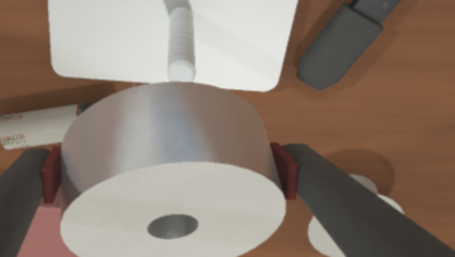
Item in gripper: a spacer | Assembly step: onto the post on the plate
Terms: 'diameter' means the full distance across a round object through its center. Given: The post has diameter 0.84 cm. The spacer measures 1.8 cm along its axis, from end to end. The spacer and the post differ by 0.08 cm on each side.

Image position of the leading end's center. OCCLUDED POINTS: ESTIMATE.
(163, 152)
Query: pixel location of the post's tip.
(181, 75)
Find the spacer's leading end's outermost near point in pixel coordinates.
(167, 80)
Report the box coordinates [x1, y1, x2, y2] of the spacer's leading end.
[61, 80, 264, 204]
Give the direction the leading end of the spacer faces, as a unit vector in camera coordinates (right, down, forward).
[-0.07, -0.81, 0.58]
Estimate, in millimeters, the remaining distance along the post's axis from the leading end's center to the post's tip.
47 mm
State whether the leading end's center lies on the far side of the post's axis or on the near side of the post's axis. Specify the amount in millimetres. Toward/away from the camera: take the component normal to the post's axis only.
7 mm to the near side
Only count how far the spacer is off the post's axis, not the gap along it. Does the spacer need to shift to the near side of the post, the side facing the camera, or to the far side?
far
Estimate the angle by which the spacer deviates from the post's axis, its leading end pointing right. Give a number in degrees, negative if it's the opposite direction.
-7.7
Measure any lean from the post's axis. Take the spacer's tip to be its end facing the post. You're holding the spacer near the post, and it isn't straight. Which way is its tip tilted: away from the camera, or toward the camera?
toward
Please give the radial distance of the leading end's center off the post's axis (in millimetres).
8
